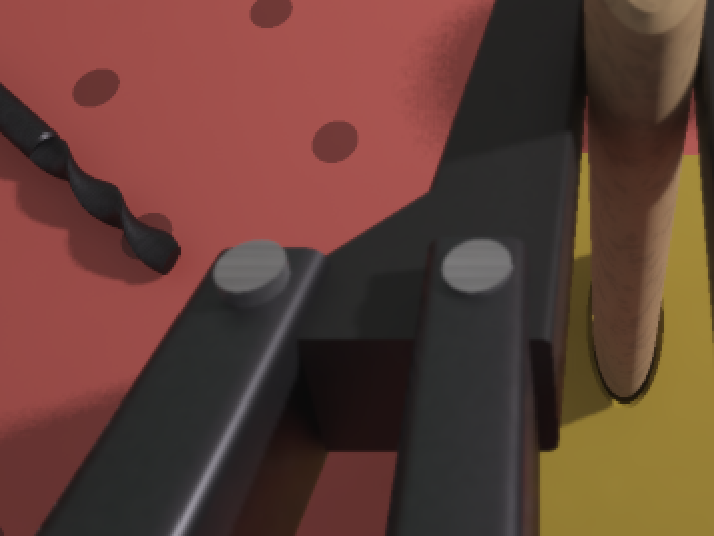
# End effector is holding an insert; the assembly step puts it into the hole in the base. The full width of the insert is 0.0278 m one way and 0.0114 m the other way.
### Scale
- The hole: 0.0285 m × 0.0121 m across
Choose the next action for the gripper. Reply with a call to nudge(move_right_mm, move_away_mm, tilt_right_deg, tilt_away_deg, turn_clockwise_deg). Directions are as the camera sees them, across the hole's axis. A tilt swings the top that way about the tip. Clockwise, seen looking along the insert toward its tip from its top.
nudge(0.1, 0.1, 0, 0, 0)
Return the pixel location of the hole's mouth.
[625, 317]
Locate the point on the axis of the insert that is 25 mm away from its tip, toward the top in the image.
[627, 266]
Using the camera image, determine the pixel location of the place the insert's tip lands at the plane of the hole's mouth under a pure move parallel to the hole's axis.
[624, 318]
